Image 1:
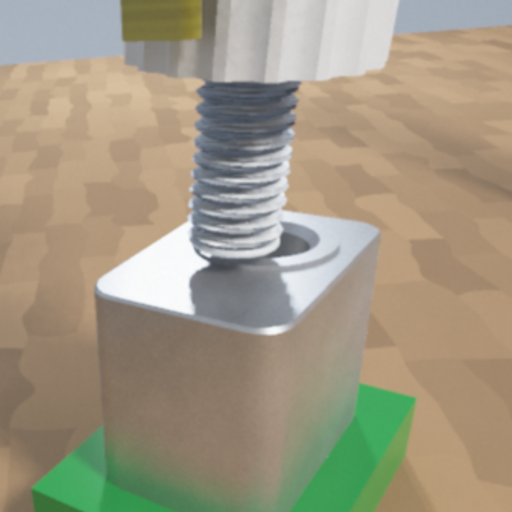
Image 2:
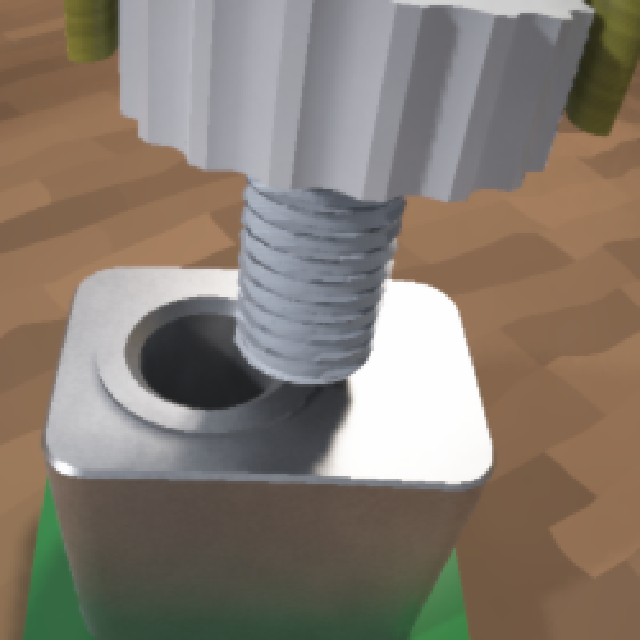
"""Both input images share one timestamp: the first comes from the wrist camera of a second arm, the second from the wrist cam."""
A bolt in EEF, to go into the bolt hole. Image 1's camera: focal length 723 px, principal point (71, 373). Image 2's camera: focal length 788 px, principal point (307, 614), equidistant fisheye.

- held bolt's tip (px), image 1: (233, 241)
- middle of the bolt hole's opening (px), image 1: (263, 237)
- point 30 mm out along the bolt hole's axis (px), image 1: (272, 100)
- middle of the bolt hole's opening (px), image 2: (209, 348)
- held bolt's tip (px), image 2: (304, 341)
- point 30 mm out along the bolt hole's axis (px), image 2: (219, 168)
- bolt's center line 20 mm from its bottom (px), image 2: (321, 221)
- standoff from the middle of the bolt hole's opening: 3.4 mm
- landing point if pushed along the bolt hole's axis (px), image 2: (301, 359)
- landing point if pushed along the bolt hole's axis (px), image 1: (232, 256)
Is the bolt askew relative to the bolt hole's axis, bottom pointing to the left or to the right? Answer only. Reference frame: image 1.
left
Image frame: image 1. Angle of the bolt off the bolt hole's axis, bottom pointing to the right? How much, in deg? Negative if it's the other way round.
-3.0
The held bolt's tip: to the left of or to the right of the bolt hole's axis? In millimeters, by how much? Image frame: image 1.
6.6 mm left
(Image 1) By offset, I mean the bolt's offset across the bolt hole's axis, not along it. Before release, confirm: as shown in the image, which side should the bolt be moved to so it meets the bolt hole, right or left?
Right
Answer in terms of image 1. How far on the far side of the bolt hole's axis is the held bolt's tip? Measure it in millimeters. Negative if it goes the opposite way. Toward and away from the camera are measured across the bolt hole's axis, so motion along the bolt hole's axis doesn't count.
-11.5
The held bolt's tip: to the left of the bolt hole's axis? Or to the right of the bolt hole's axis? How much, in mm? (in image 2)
13.2 mm right
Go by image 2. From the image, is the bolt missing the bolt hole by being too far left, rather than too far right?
No
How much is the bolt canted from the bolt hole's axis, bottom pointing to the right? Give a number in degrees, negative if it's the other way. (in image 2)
1.1
